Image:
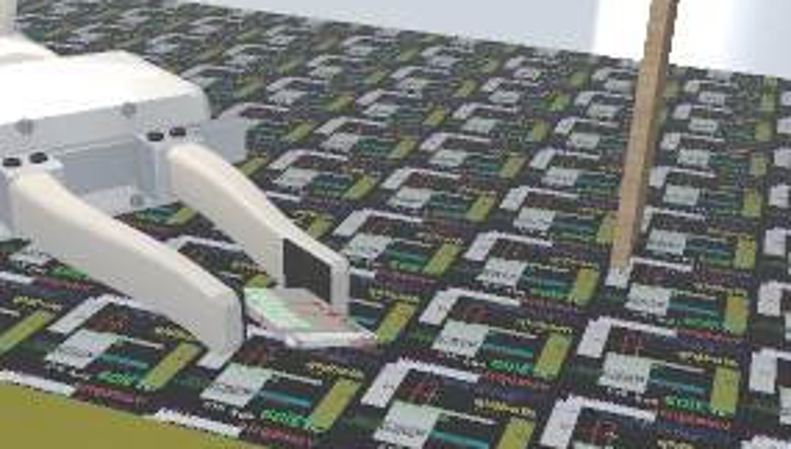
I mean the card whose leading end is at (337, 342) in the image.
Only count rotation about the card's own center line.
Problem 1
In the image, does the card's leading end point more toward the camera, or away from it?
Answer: toward

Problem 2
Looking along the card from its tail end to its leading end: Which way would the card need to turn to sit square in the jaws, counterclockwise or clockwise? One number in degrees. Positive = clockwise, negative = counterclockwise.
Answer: 16

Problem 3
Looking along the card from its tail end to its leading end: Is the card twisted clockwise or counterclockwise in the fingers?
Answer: counterclockwise

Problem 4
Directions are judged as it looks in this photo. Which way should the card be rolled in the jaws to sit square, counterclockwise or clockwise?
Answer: counterclockwise
